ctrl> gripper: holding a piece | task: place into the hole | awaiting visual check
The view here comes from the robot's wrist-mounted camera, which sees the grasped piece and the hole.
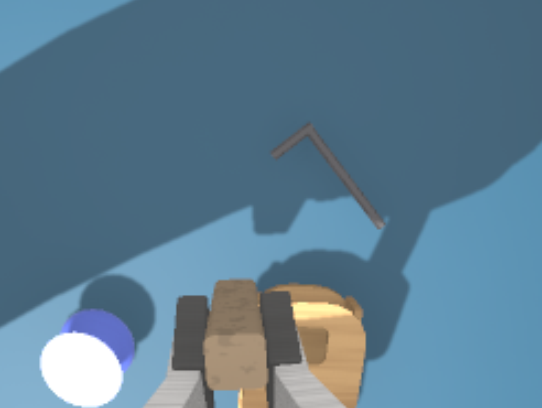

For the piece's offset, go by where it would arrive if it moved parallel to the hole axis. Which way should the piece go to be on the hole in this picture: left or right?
right

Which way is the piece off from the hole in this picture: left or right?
left

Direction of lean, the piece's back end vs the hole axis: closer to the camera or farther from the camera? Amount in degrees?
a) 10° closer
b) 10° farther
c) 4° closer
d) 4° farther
c

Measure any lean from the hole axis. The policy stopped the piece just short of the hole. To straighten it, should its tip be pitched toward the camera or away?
Its tip should be pitched toward the camera.

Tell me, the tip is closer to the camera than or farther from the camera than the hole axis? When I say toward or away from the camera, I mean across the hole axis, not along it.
closer

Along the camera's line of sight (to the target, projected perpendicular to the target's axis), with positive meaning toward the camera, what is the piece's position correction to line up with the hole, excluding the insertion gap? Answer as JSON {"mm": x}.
{"mm": -28.4}

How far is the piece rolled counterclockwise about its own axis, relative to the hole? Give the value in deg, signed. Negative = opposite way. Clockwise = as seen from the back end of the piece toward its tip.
8

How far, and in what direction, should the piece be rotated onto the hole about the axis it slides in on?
8 degrees clockwise
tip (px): [235, 298]
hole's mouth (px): [306, 346]
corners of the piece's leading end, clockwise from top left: [214, 280], [255, 278], [257, 316], [216, 319]
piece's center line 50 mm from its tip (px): [235, 348]
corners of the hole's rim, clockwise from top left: [287, 326], [329, 327], [324, 365], [283, 363]
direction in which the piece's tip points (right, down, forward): [-0.04, 0.15, 0.99]
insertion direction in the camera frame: [-0.06, 0.08, 0.99]
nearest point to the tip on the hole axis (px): [311, 359]
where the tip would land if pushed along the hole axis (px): [235, 288]
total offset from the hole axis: 34.8 mm
